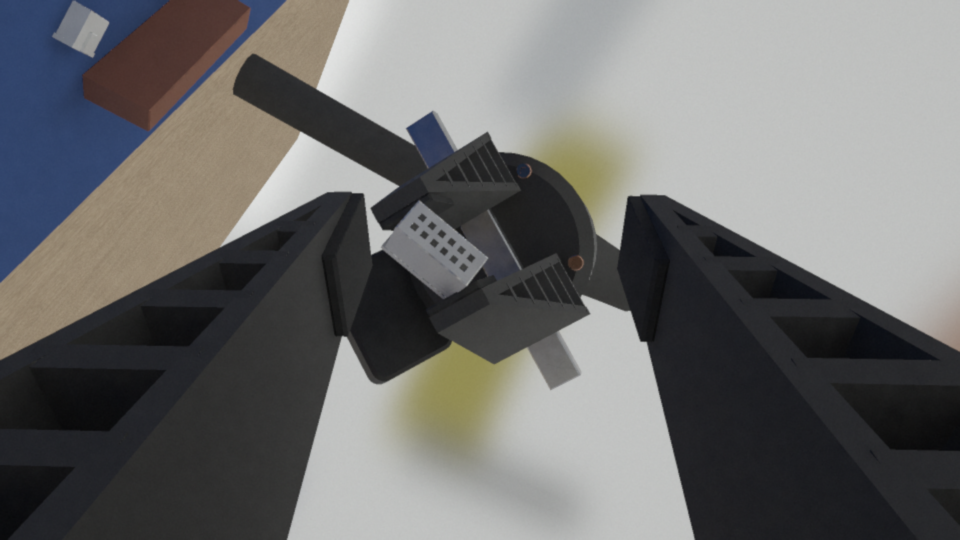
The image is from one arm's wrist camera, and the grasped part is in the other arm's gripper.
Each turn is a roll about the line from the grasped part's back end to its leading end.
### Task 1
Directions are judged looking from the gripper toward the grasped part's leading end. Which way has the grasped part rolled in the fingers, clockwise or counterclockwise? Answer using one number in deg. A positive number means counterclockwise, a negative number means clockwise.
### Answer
-23
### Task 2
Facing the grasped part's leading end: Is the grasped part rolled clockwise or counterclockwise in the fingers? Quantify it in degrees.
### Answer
counterclockwise, 23°
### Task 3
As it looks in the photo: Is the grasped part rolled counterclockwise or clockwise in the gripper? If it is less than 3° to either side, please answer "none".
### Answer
counterclockwise
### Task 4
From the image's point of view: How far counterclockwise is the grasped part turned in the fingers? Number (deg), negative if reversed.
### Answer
23
